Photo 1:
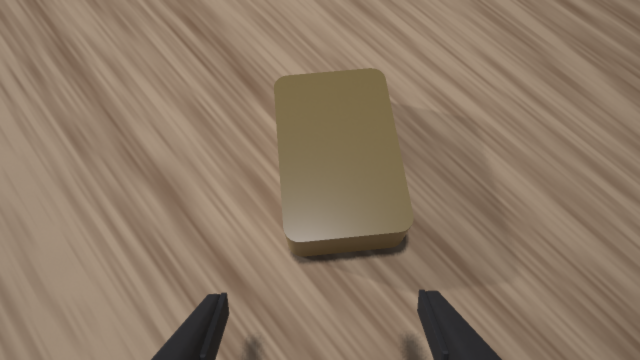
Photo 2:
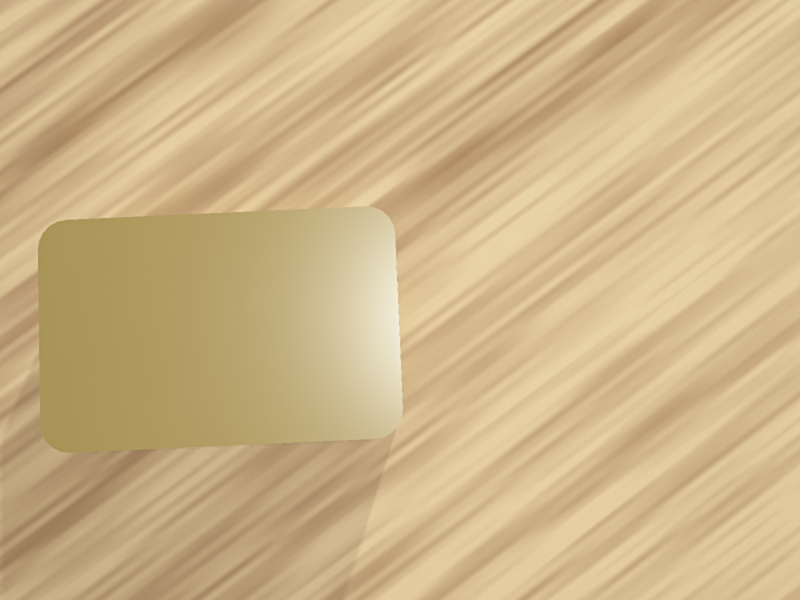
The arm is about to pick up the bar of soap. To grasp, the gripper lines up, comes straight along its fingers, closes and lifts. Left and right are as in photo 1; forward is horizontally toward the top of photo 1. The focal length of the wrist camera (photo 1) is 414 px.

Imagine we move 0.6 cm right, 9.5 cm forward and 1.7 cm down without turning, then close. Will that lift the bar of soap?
No
